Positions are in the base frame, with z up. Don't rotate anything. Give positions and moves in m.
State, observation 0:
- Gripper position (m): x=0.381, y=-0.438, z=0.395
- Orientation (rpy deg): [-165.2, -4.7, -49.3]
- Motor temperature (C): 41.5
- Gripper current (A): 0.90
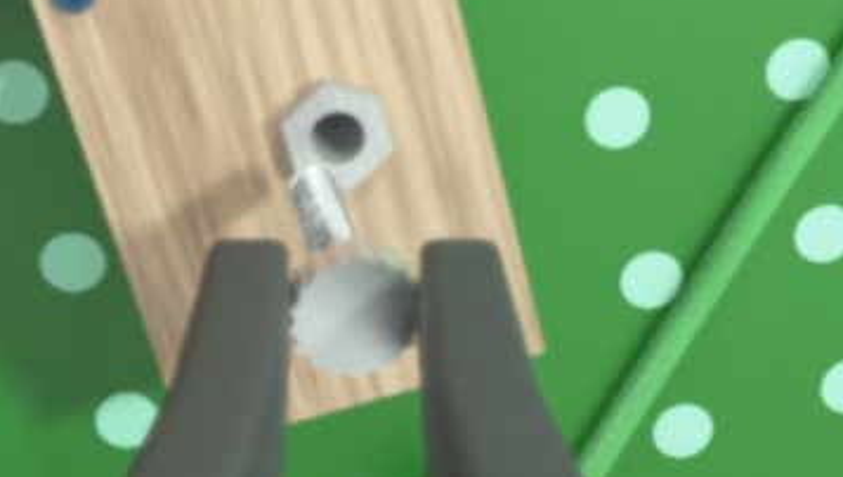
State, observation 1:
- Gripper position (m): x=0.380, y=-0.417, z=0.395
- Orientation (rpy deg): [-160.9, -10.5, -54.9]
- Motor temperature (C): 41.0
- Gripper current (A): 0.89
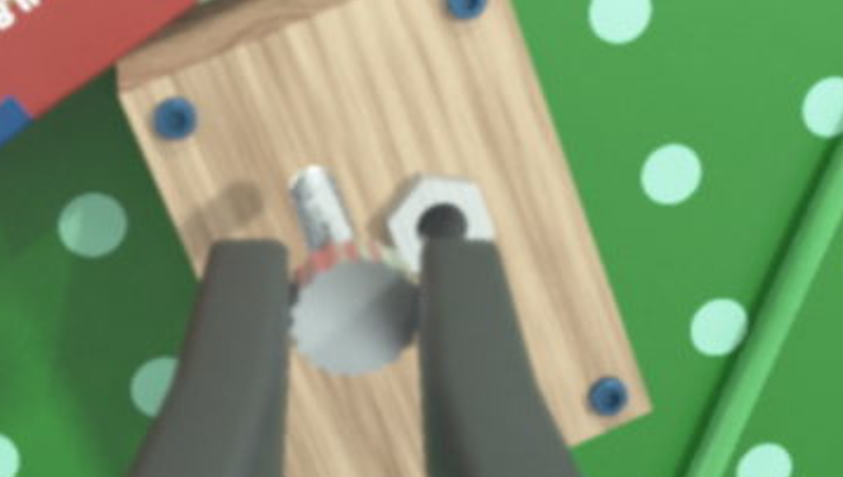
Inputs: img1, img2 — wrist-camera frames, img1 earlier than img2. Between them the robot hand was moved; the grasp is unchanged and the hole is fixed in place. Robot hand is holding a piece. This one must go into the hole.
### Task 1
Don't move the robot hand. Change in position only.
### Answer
x=0.000, y=0.000, z=0.000
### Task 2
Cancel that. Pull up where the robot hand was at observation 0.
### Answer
x=0.381, y=-0.438, z=0.395
